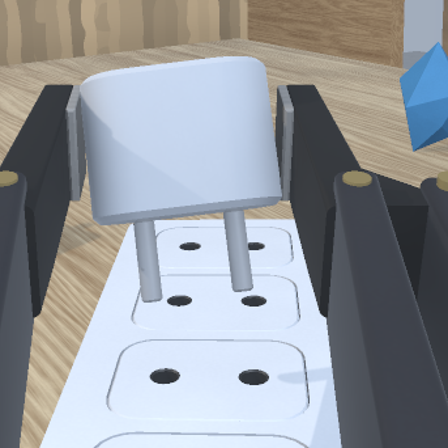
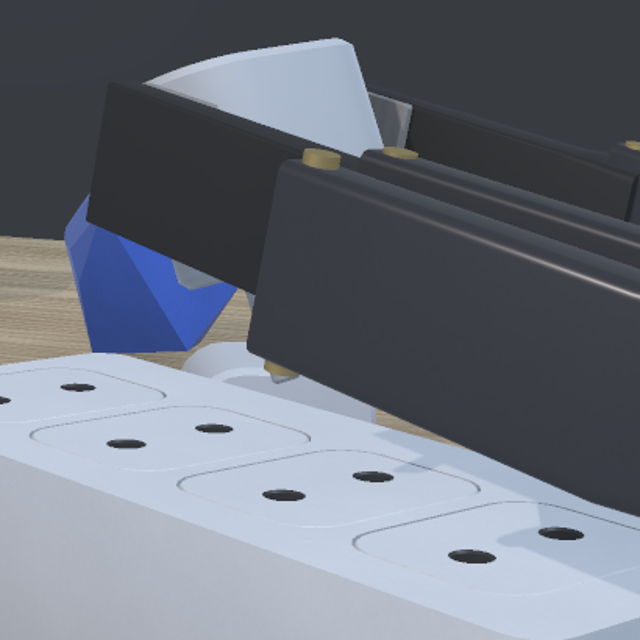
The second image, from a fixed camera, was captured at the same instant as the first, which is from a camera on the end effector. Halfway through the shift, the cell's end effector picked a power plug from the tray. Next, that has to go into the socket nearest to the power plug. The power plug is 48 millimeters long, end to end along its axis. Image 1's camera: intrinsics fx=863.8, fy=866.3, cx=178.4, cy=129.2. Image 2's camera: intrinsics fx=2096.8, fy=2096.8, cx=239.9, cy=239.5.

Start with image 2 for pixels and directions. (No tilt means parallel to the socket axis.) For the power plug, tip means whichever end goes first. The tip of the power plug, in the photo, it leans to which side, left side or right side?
right

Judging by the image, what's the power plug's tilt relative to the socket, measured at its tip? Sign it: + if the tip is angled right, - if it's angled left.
19°

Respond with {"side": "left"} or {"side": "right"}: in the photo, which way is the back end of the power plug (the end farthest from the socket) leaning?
{"side": "left"}

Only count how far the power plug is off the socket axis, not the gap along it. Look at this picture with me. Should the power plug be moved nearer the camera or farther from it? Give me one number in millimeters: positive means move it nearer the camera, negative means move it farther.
-1.7 mm

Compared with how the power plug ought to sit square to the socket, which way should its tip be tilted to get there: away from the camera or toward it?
Away from the camera

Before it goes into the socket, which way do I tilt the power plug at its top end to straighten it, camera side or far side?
Camera side

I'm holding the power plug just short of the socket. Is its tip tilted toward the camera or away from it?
Toward the camera.

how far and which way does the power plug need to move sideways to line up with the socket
0.8 mm right
